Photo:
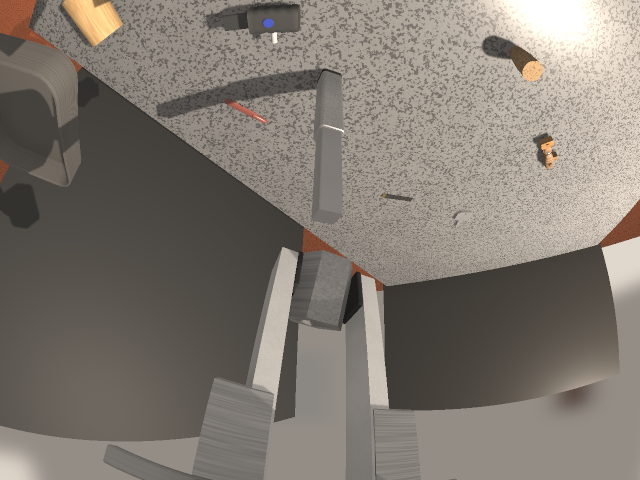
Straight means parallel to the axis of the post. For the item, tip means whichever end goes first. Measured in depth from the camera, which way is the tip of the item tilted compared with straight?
Away from the camera
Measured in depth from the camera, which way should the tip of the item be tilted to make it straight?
Toward the camera
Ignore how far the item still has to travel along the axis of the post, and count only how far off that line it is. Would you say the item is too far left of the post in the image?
No
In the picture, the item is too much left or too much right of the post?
Too much right
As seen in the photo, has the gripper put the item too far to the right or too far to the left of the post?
It has put it too far to the right.
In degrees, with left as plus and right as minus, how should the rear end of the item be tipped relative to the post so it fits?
-11°
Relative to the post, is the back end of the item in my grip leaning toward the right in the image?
No
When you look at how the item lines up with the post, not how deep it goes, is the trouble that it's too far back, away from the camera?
Yes
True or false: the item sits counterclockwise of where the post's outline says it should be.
False.
